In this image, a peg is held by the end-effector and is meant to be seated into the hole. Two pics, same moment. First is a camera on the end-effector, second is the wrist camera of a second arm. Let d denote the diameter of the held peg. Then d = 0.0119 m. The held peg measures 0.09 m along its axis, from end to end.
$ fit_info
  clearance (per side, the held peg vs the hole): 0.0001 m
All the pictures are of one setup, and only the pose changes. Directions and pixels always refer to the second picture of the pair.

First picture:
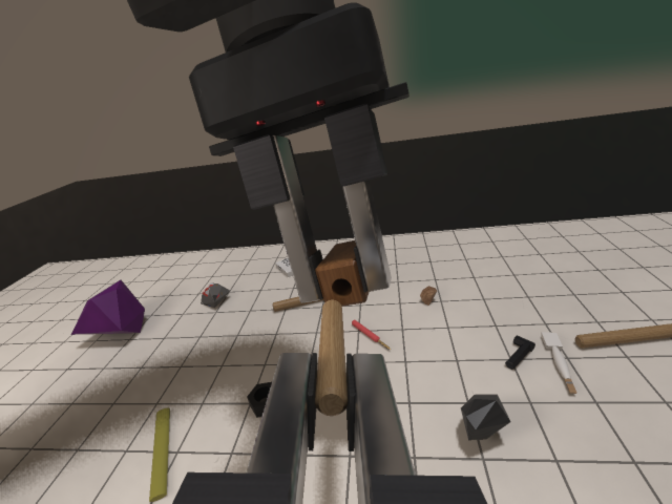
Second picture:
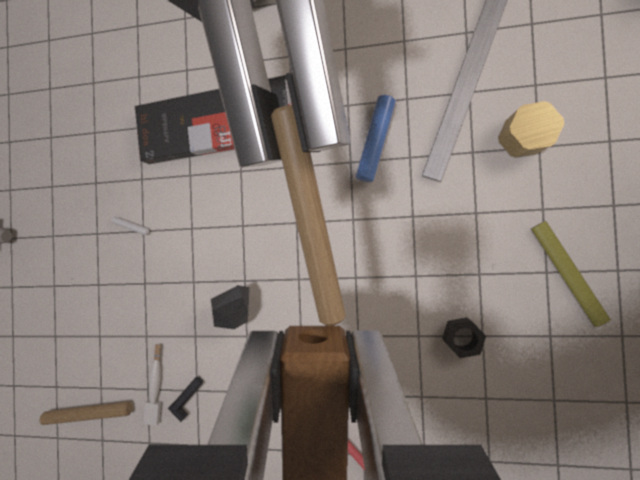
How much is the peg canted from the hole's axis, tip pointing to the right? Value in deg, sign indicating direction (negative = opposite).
12
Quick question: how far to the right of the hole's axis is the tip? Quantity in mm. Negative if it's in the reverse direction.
8
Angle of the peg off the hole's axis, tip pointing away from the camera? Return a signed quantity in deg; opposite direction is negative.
0
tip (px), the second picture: [333, 321]
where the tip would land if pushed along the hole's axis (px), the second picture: [333, 324]

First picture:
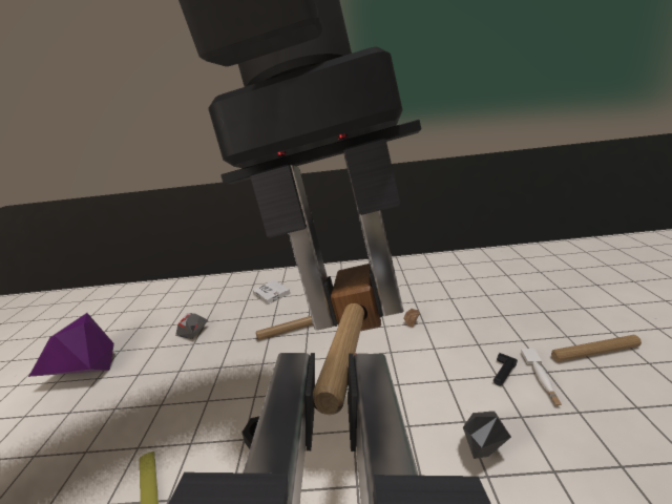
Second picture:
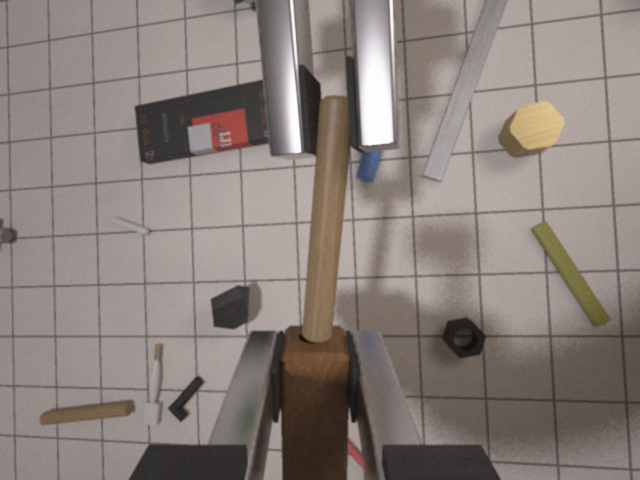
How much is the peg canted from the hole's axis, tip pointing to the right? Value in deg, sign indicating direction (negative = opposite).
-5
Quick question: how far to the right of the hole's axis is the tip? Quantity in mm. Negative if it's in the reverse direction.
1
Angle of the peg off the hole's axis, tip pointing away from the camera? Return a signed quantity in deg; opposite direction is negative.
2
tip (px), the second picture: [316, 337]
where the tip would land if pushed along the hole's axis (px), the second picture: [316, 338]

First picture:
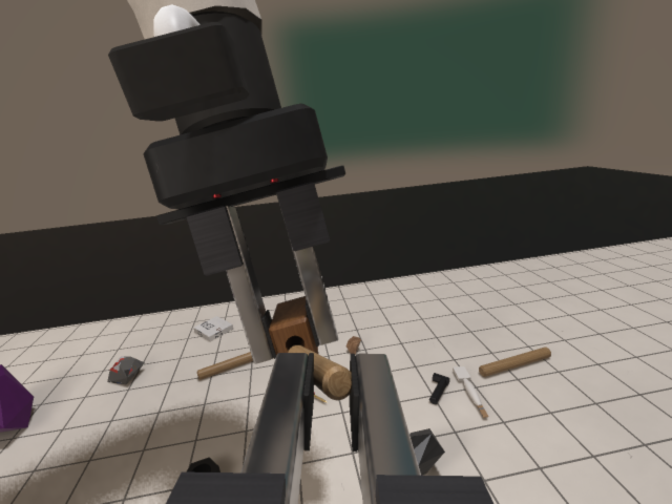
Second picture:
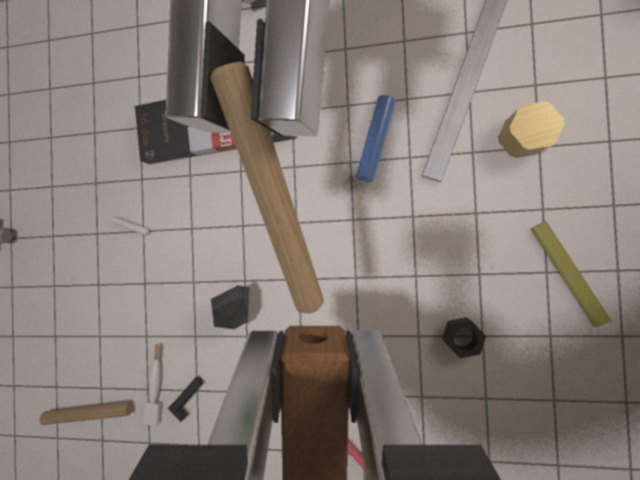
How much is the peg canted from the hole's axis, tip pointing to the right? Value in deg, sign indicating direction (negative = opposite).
16
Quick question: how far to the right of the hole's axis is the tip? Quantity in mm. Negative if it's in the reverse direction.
-1
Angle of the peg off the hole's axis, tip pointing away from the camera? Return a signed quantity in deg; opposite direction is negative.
13
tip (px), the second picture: [310, 306]
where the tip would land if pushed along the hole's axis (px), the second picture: [310, 334]
